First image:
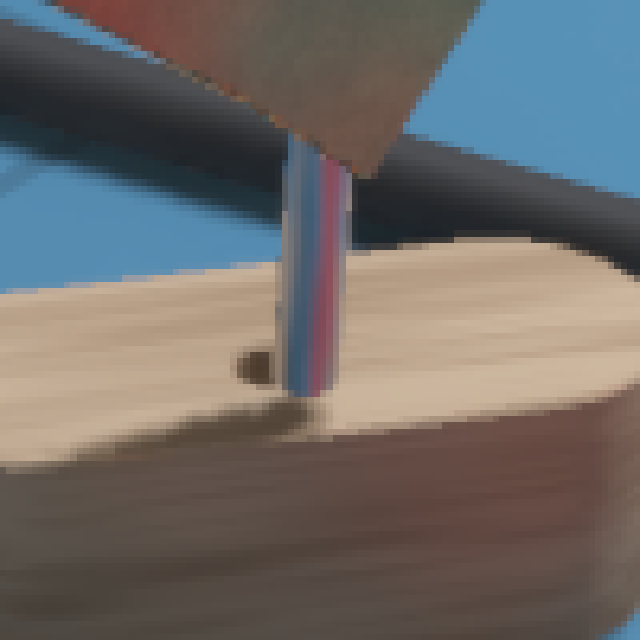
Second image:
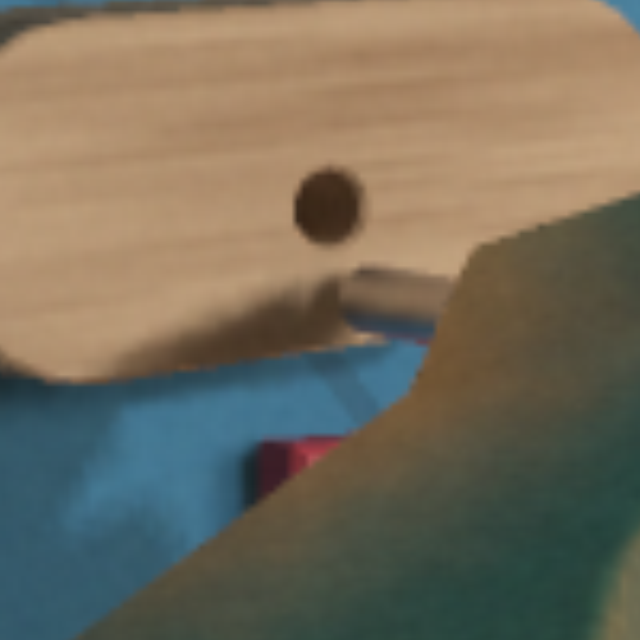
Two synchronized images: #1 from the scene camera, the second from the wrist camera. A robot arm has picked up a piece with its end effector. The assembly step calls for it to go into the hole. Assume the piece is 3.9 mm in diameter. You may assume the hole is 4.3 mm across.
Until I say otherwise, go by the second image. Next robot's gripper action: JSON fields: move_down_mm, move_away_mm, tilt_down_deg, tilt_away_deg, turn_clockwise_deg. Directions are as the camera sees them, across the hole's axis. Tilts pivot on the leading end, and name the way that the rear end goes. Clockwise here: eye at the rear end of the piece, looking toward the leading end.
{"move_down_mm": -4.7, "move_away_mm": -1.8, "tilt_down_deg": -2, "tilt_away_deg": -2, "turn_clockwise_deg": 0}
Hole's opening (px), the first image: (269, 364)
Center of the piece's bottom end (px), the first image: (304, 382)
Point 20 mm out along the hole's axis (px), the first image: (278, 79)
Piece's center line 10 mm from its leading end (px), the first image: (314, 243)
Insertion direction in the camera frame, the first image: [0.01, 0.87, 0.49]
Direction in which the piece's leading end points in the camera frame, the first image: [-0.02, 0.86, 0.52]
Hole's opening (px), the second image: (330, 208)
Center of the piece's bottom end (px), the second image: (365, 298)
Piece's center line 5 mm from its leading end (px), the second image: (417, 307)
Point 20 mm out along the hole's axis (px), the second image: (542, 229)
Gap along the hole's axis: 0.2 cm
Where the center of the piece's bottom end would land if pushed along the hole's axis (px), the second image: (347, 295)
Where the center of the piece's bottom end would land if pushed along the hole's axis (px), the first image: (303, 407)
